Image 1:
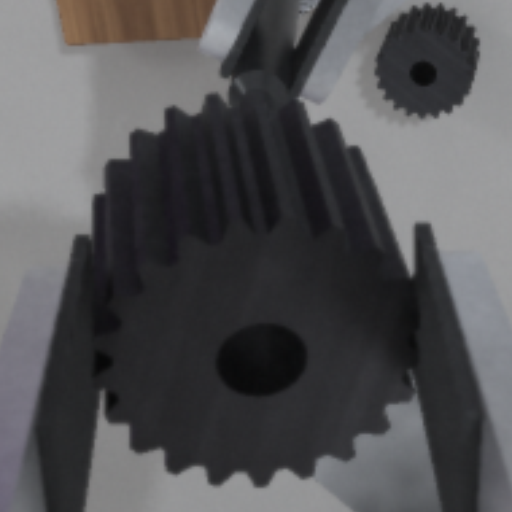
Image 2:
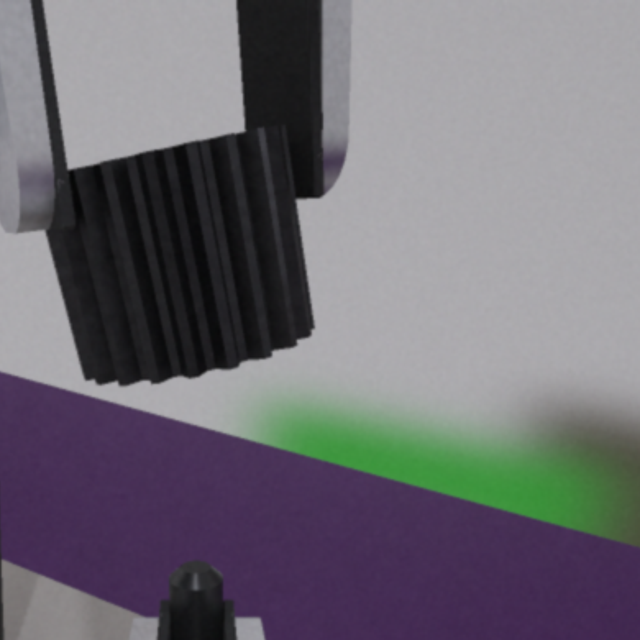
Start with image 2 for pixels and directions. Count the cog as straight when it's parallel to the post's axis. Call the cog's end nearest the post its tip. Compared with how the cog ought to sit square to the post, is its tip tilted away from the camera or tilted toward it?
Away from the camera

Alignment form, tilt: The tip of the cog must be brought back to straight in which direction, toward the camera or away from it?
The tip must be brought back 2° toward the camera.

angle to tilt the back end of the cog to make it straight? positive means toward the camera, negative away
-2°

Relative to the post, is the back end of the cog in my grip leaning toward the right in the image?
No

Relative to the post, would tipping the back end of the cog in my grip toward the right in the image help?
Yes

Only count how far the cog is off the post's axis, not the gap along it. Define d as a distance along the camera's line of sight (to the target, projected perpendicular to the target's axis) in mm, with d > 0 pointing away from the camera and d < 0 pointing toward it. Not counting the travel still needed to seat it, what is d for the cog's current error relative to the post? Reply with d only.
-1
